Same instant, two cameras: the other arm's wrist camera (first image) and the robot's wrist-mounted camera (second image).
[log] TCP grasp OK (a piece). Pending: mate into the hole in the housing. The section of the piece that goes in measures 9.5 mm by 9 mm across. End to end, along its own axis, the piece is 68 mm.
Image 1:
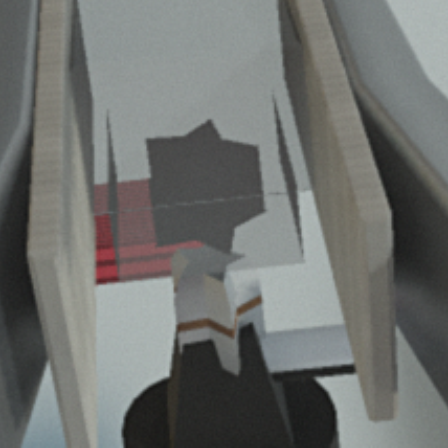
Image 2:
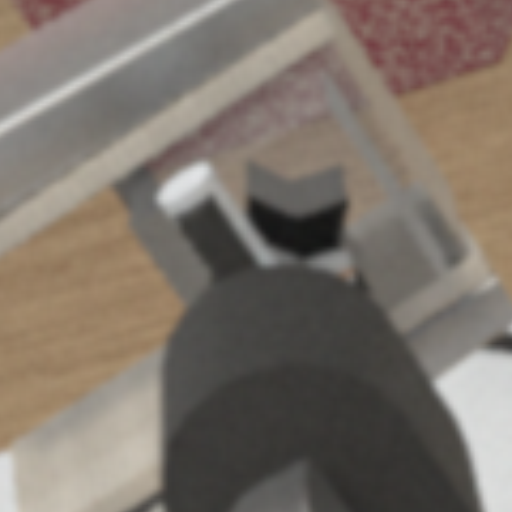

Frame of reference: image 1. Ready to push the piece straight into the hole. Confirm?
Yes. It's lined up and straight, so guide it straight in.
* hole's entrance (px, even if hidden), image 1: (204, 217)
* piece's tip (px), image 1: (208, 259)
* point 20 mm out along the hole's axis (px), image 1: (224, 377)
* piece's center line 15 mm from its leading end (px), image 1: (223, 377)
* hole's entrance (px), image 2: (292, 262)
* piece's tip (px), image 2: (301, 290)
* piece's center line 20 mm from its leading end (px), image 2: (316, 417)
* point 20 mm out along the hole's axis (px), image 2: (305, 383)
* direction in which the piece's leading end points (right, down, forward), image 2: [-0.02, -0.43, 0.90]
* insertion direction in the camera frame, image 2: [-0.02, -0.43, 0.90]
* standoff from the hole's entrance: 5.4 mm
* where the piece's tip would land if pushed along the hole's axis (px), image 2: (297, 260)
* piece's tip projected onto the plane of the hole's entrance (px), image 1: (203, 215)
